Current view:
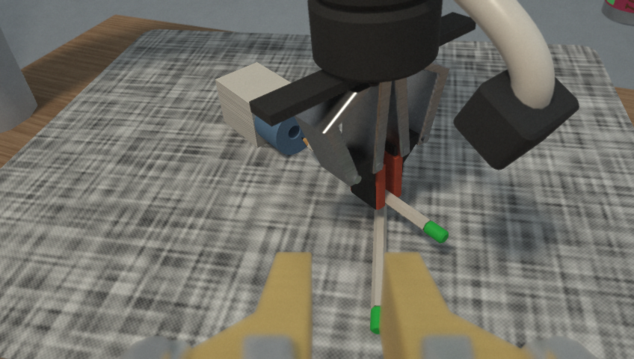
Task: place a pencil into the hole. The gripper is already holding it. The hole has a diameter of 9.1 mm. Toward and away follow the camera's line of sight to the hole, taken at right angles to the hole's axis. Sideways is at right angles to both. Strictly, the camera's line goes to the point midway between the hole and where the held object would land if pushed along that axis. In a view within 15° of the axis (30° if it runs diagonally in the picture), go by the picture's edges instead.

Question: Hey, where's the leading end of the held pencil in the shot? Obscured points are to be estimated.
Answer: (301, 137)
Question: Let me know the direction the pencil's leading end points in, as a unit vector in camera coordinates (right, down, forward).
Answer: [-0.64, -0.48, 0.60]
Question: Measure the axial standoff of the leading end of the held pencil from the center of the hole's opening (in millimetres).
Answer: 7.7
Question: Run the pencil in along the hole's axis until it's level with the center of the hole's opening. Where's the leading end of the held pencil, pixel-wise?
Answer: (294, 132)
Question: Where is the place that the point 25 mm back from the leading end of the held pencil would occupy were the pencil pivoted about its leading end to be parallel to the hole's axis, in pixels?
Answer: (326, 155)
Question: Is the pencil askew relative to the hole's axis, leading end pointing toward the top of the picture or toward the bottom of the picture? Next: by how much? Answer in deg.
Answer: 0°
